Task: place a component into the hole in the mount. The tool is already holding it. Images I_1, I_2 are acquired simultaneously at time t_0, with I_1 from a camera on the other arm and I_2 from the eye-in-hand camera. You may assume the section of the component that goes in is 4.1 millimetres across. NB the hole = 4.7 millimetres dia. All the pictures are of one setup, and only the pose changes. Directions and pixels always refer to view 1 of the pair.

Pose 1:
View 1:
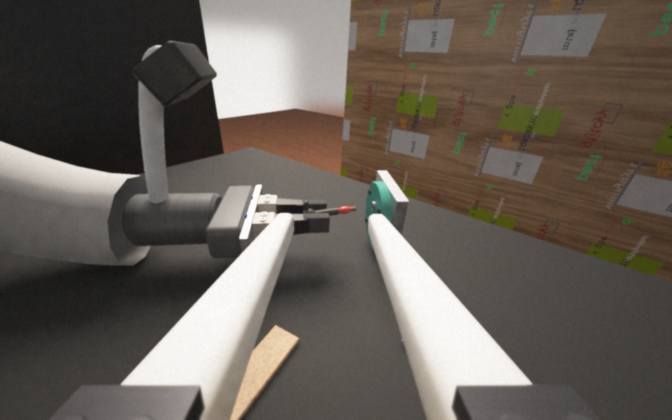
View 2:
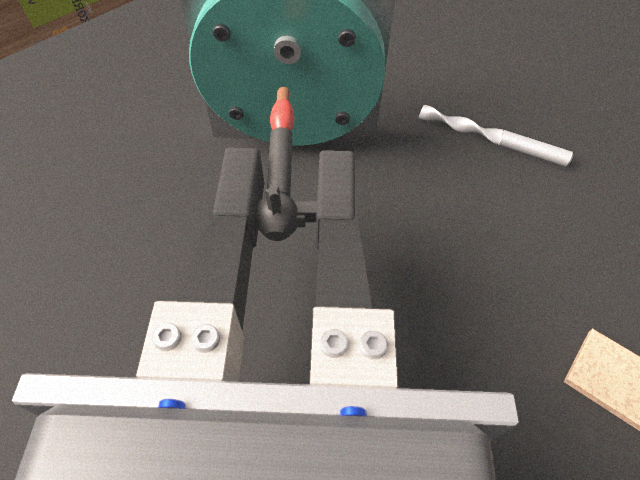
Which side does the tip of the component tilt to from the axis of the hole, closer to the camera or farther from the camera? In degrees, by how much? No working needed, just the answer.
0°

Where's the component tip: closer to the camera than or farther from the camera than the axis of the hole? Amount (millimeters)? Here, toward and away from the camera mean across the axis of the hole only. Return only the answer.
Farther, 0.9 mm

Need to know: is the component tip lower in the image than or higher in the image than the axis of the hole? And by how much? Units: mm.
Lower, 2.5 mm

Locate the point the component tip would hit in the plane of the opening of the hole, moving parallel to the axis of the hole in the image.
(371, 208)

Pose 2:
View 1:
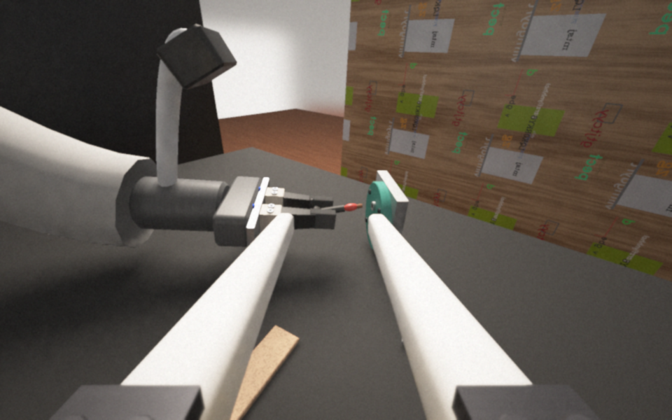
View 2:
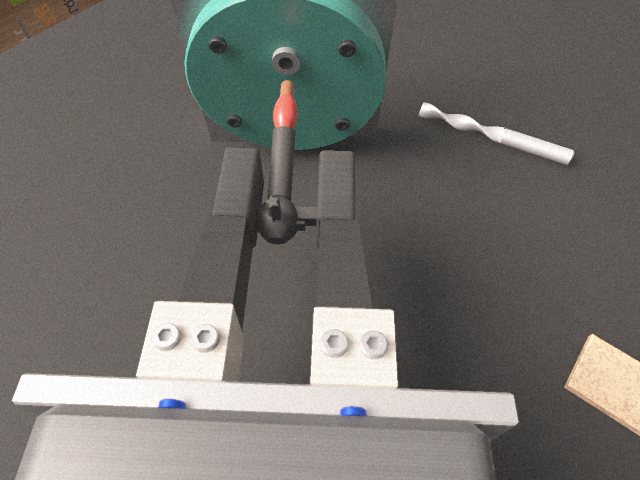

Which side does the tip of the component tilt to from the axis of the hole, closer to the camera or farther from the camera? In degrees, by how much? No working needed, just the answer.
Closer, 4°

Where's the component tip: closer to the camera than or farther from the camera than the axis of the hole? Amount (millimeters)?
Closer, 1.7 mm

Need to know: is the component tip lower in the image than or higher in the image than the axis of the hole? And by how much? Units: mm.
Higher, 0.3 mm

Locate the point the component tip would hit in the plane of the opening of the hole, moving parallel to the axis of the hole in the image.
(372, 205)

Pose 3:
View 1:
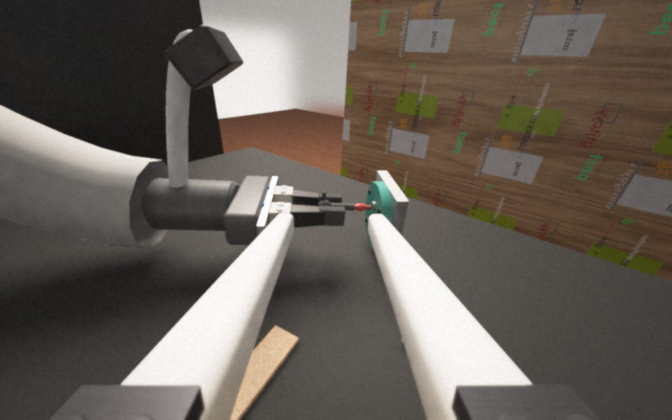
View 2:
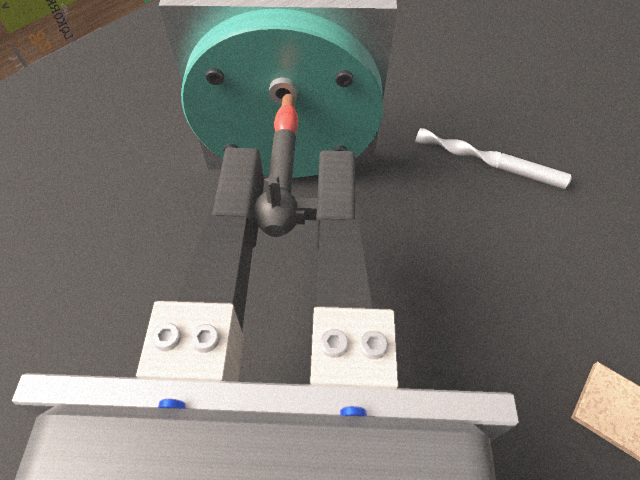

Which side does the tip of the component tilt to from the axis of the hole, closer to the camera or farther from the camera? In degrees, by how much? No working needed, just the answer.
0°

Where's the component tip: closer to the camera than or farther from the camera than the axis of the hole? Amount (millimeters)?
Closer, 1.3 mm

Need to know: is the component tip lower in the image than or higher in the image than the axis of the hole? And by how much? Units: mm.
Lower, 1.6 mm

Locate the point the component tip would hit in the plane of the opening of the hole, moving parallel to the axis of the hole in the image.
(372, 207)

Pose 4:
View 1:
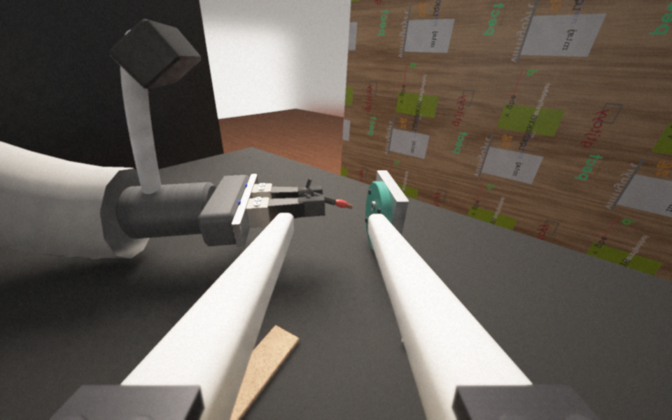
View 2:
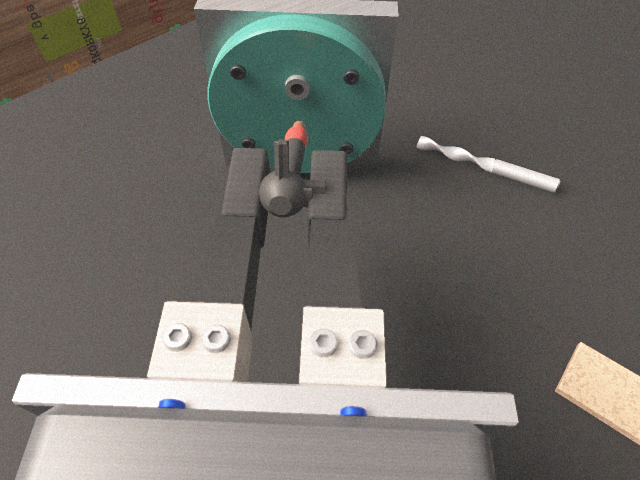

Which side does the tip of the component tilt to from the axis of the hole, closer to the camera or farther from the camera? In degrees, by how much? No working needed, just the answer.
Farther, 9°

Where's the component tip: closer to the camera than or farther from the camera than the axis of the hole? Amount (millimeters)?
Closer, 2.5 mm

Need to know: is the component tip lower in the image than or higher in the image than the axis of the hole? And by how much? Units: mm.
Lower, 0.9 mm

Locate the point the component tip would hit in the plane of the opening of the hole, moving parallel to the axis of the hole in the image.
(372, 206)
